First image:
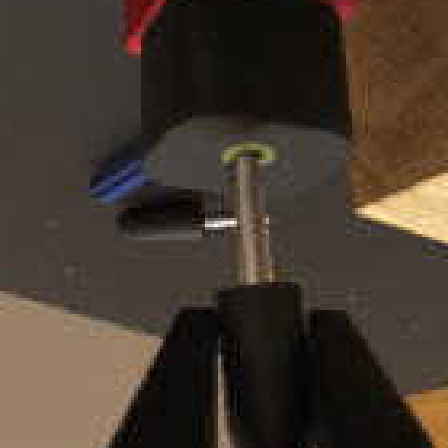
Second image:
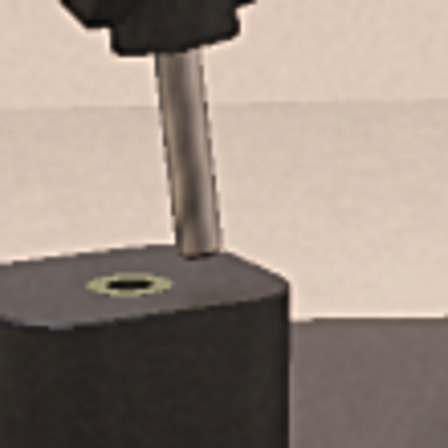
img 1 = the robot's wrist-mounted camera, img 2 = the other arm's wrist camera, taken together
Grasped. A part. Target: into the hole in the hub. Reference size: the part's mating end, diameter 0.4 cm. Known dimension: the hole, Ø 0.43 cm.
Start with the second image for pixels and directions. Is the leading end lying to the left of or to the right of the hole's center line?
right
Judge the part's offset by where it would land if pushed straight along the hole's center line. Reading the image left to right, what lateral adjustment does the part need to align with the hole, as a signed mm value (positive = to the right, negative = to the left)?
-6.1 mm
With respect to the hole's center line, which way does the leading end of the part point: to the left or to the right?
right
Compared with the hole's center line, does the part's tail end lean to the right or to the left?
left
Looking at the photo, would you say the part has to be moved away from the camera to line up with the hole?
Yes
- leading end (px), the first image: (243, 155)
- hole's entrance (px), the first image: (248, 155)
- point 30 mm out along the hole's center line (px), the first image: (260, 374)
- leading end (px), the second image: (200, 256)
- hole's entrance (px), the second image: (129, 285)
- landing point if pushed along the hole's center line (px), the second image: (200, 294)
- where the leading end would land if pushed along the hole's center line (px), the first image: (242, 133)
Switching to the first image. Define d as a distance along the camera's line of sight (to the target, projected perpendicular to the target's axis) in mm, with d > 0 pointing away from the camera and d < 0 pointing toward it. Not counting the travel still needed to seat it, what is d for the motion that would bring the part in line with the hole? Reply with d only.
7.3
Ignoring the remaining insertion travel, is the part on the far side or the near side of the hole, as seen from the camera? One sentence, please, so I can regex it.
It is on the near side.
